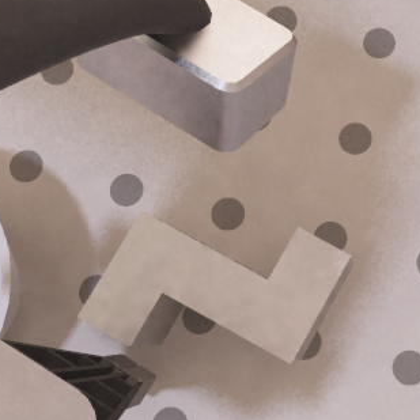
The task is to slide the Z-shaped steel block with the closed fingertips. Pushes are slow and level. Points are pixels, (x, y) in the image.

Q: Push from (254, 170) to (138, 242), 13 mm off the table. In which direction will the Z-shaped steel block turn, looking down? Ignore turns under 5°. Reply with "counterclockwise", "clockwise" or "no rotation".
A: counterclockwise
